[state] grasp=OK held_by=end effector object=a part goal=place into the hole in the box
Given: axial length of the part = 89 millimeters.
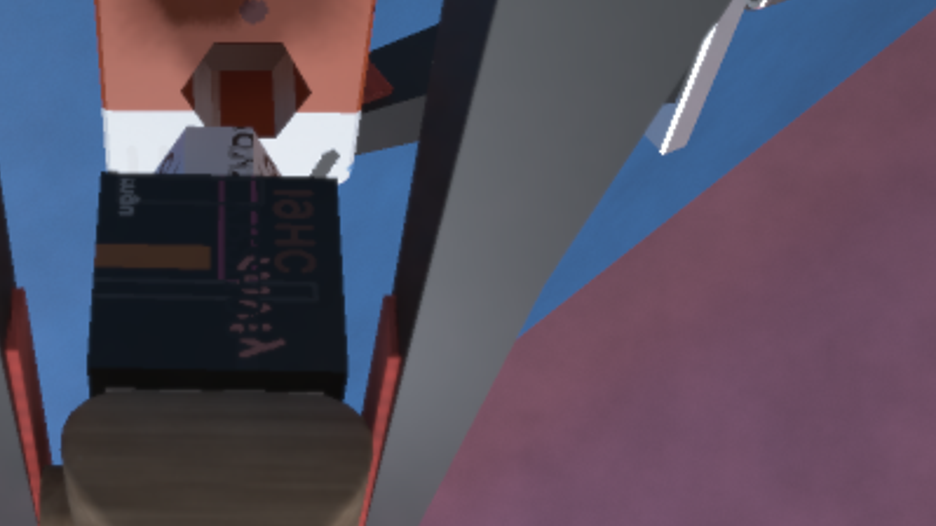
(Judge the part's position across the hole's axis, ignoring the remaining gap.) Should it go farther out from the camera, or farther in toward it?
Farther in toward the camera, 1.3 mm.
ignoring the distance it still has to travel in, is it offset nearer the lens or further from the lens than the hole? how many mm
further from the lens, 1.3 mm
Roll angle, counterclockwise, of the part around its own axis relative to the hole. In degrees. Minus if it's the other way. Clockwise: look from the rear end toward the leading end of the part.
0
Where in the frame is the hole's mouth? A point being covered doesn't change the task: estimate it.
[246, 92]
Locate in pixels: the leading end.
[217, 170]
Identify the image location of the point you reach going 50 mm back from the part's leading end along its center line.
[215, 504]
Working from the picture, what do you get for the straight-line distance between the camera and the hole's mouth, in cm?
17.6 cm
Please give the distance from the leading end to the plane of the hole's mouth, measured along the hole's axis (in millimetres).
12.6 mm
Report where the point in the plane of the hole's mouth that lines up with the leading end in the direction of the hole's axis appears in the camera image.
[216, 101]
